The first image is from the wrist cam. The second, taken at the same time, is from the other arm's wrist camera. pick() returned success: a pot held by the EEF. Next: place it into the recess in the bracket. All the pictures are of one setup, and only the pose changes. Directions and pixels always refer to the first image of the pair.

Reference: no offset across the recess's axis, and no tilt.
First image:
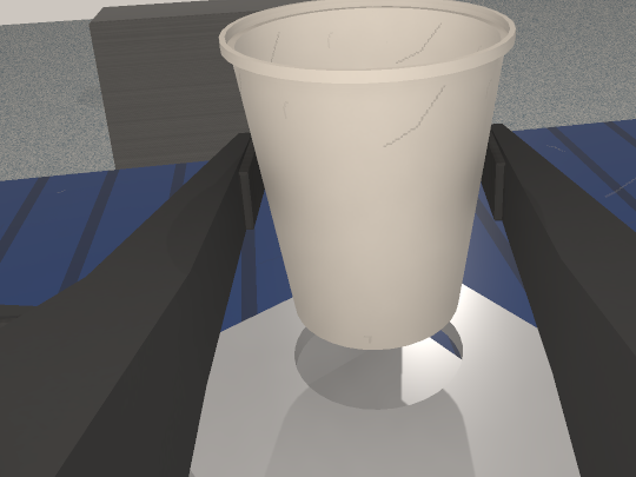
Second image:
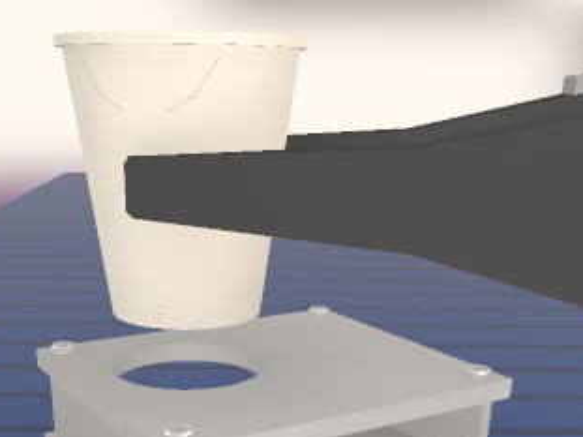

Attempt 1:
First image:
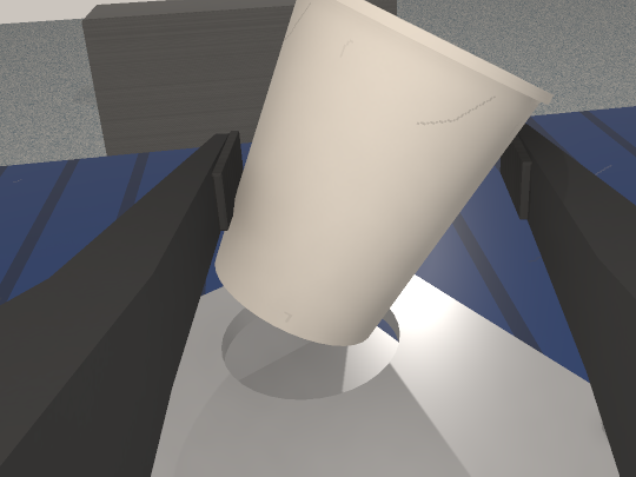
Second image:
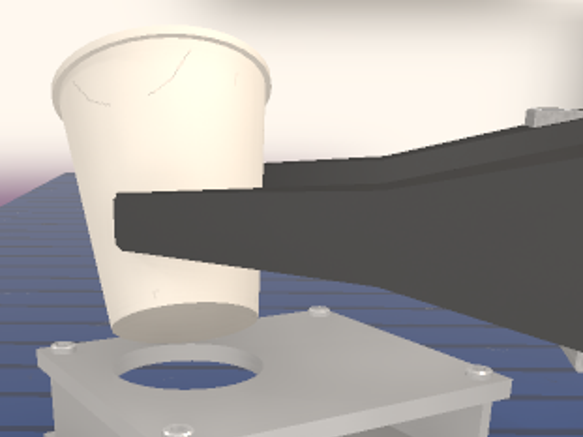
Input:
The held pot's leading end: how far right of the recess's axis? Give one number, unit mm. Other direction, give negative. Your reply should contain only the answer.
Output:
-3
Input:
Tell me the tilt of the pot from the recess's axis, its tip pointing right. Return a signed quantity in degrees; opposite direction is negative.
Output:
-30
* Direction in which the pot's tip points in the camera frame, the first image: [-0.44, 0.88, 0.15]

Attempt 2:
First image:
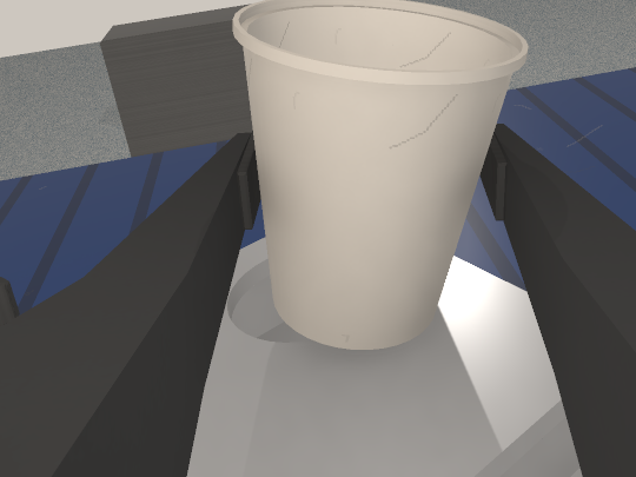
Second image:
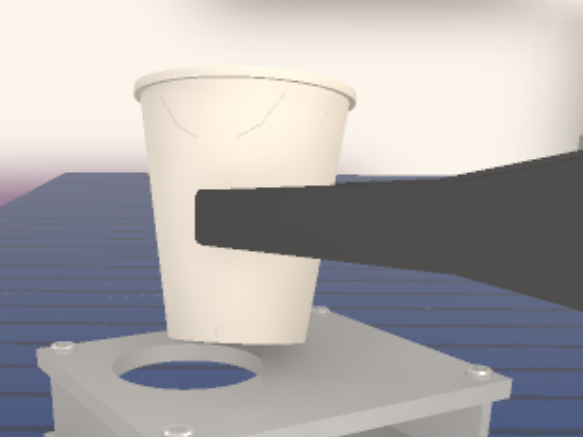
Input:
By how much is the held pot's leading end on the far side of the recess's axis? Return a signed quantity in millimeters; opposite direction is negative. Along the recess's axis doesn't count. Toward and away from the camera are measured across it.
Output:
-12
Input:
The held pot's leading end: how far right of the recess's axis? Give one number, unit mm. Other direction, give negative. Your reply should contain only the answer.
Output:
10
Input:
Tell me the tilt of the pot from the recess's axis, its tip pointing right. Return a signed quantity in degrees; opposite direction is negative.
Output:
-12
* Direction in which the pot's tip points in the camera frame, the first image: [-0.09, 0.93, 0.37]

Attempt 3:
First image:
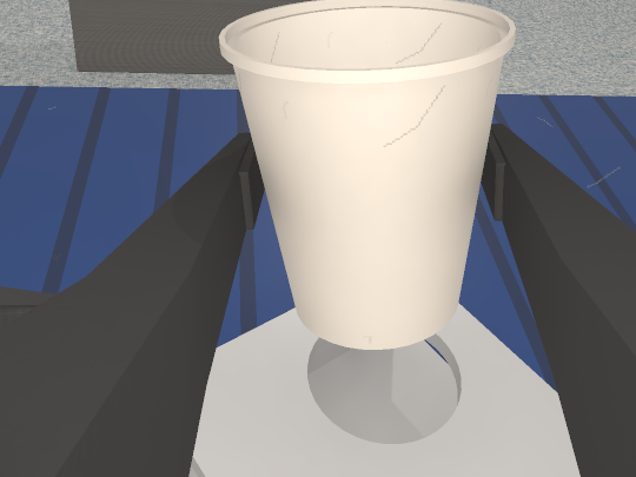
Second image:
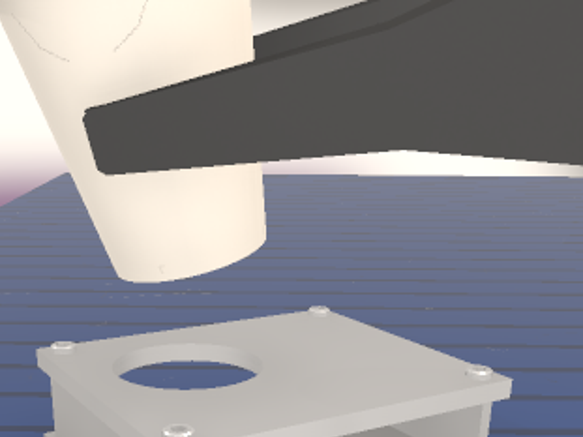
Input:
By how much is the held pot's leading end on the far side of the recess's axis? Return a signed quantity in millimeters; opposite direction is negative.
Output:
-3
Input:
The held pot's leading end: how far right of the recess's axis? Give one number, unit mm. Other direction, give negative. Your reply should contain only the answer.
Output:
-5
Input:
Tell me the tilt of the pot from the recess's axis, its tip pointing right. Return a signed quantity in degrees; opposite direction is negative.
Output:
10
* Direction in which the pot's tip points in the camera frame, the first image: [0.03, 0.93, 0.37]

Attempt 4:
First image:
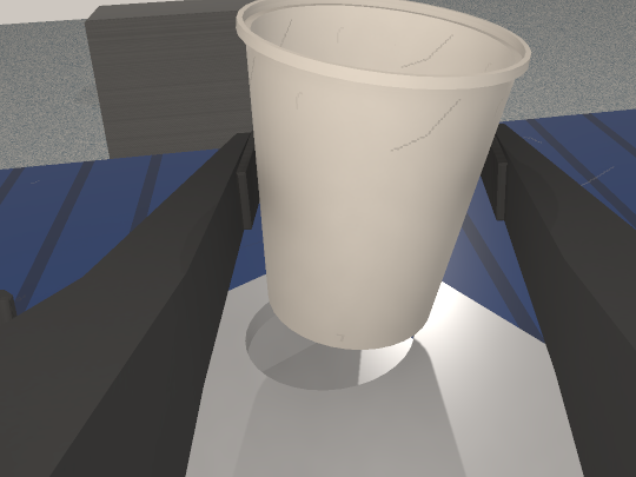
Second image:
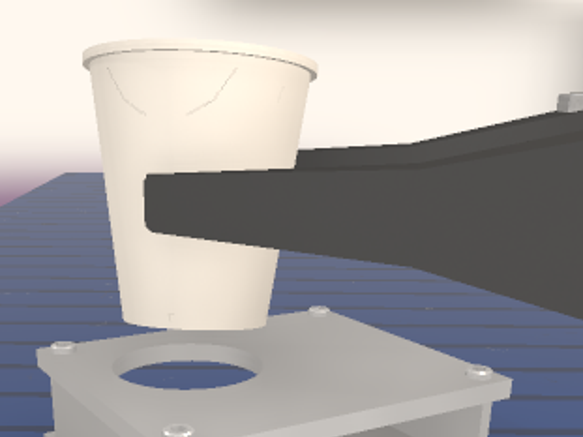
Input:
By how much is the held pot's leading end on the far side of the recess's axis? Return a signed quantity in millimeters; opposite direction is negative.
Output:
-1
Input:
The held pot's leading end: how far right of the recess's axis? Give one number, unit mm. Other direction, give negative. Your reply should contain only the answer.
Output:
5
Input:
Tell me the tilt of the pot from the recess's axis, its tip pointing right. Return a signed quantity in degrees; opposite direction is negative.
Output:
-9
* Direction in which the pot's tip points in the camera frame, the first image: [-0.12, 0.92, 0.37]
